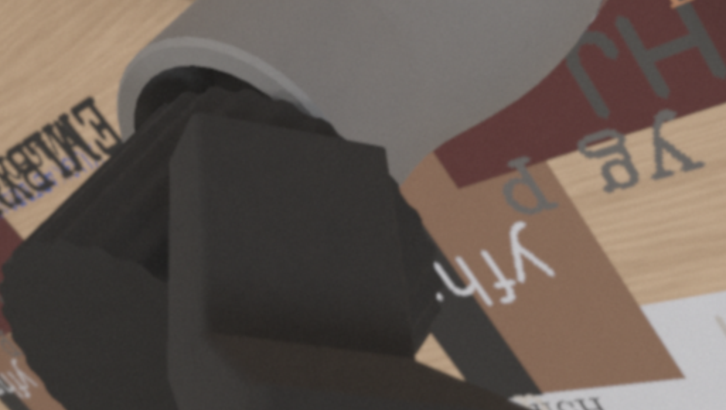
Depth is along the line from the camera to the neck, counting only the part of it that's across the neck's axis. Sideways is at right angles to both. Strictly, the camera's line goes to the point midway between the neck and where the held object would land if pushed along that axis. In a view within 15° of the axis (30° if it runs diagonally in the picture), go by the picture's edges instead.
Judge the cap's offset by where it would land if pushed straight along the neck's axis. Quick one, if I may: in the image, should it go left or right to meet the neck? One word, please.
left

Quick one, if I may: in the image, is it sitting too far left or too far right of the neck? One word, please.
right
